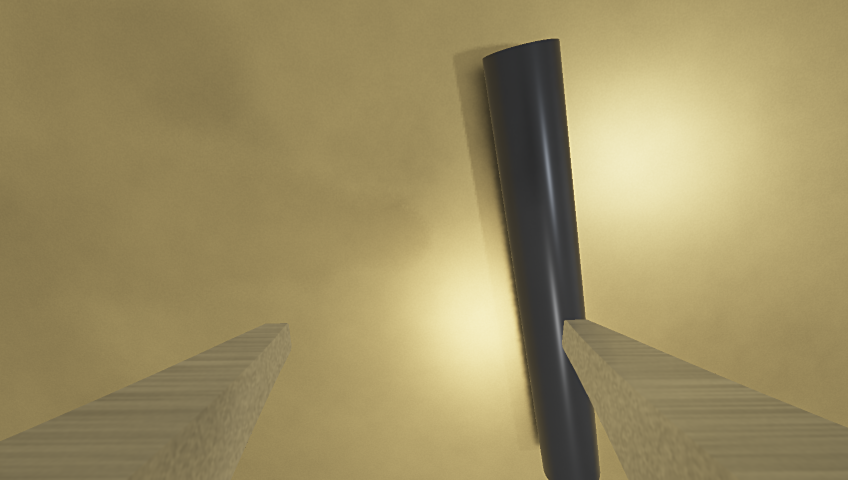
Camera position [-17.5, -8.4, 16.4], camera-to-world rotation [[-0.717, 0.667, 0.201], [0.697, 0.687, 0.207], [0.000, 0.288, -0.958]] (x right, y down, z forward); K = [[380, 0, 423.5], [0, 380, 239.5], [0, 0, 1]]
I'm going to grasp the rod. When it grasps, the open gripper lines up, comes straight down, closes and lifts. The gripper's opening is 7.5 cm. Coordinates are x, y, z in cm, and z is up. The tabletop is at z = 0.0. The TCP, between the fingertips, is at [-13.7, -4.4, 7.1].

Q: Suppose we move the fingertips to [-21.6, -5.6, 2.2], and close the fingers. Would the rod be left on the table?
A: Yes
